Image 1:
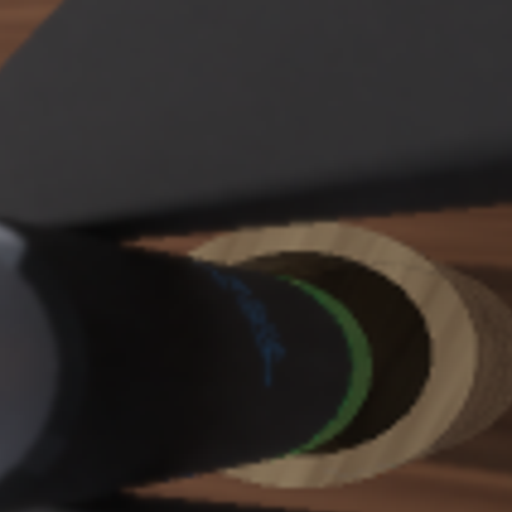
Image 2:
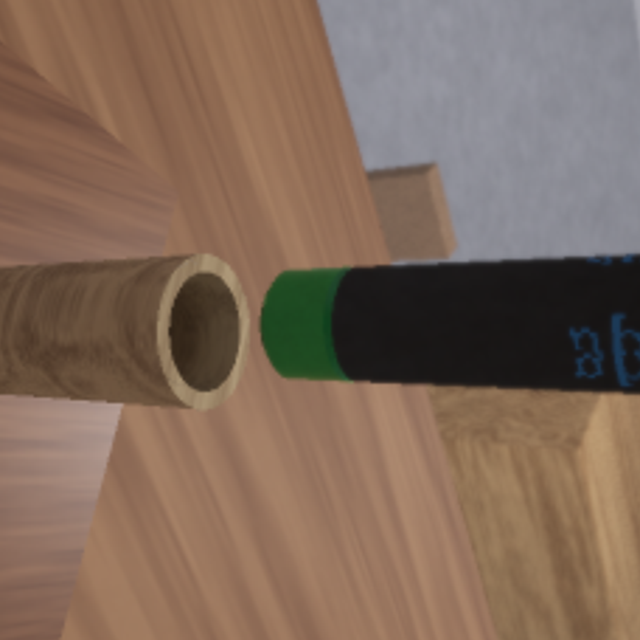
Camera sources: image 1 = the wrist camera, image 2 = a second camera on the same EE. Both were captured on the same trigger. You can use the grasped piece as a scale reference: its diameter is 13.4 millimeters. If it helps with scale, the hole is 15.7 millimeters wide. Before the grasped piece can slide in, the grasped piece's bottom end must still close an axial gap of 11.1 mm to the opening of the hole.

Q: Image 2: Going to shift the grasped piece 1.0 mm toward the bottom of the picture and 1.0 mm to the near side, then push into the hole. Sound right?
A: Yes. It's already straight, so go ahead.
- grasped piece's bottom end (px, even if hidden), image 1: [249, 367]
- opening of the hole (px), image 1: [292, 354]
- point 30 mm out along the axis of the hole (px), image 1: [218, 351]
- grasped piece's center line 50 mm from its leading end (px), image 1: [57, 367]
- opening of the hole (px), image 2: [206, 331]
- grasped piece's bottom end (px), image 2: [284, 324]
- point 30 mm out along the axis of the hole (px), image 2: [430, 333]
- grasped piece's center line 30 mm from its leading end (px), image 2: [544, 324]
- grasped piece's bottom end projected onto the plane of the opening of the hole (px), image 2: [211, 324]
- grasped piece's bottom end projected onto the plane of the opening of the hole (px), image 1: [274, 367]
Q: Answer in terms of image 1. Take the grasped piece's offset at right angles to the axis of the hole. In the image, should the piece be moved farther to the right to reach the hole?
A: Yes
